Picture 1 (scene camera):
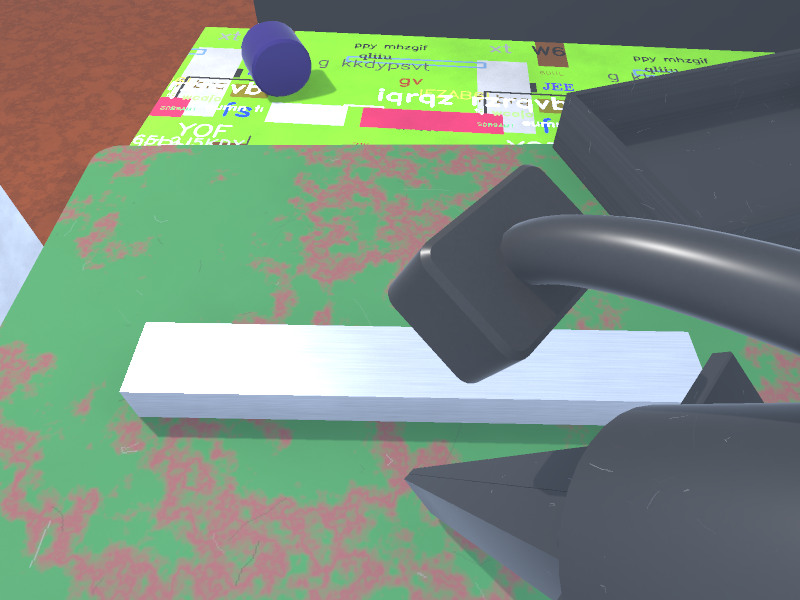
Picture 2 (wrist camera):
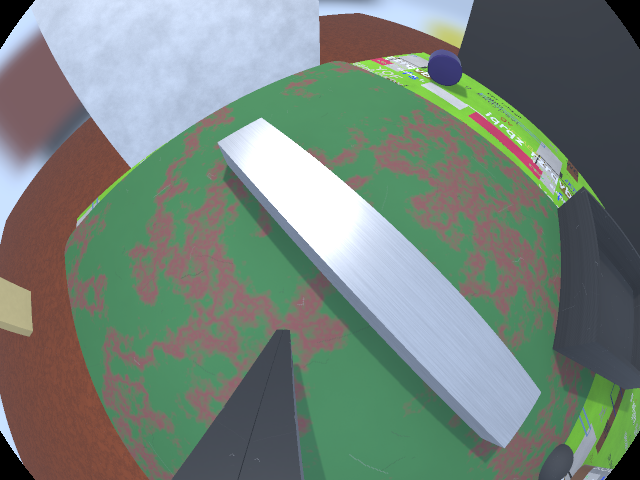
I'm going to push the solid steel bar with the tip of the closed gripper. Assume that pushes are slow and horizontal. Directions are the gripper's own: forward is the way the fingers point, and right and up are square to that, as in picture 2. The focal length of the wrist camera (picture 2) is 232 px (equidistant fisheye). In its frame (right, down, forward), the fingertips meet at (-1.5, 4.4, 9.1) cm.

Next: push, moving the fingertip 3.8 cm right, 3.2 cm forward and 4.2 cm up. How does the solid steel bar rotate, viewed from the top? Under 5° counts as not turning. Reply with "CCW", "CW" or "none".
CW

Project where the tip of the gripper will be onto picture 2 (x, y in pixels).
(368, 231)

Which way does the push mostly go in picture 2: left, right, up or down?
up

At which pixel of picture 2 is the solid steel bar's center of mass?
(372, 266)

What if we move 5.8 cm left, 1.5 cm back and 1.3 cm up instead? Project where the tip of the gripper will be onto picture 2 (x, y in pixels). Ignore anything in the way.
(146, 323)

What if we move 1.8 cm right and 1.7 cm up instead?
(328, 311)

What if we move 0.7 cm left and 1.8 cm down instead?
(274, 372)

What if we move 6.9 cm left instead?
(156, 327)
